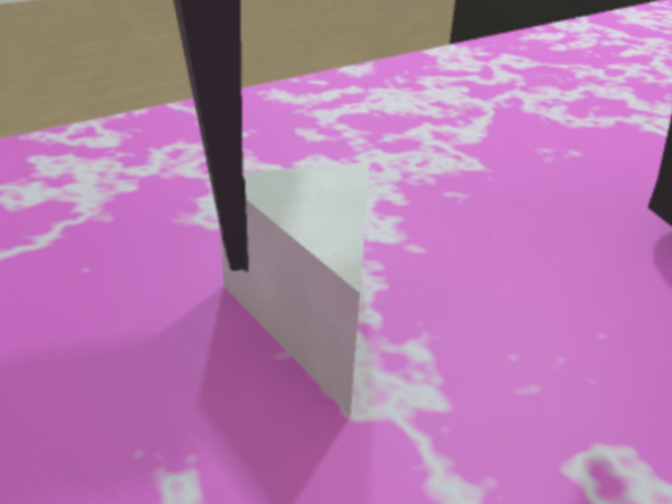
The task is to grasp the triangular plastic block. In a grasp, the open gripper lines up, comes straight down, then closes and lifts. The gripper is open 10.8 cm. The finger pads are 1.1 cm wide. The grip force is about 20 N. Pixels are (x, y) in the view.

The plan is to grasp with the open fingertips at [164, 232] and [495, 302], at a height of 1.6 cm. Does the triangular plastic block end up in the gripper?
Yes.
